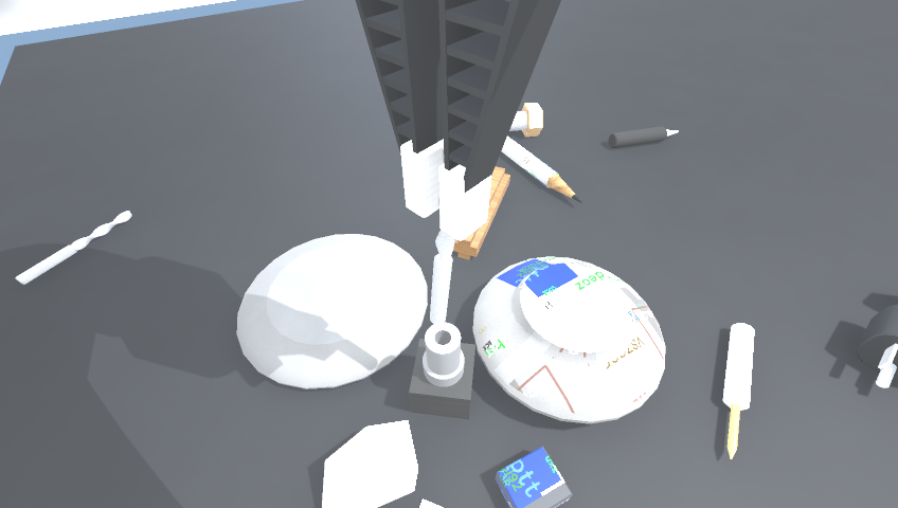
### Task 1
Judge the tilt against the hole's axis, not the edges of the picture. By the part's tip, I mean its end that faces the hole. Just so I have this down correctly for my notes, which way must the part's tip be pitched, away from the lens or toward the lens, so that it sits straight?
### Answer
Away

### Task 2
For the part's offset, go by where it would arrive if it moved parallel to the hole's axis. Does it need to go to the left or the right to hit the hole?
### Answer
right

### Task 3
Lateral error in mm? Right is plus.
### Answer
-1.9 mm

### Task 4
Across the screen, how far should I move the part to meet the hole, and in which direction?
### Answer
1.9 mm to the right

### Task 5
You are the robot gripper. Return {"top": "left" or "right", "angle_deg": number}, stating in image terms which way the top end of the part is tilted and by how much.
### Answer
{"top": "right", "angle_deg": 5}
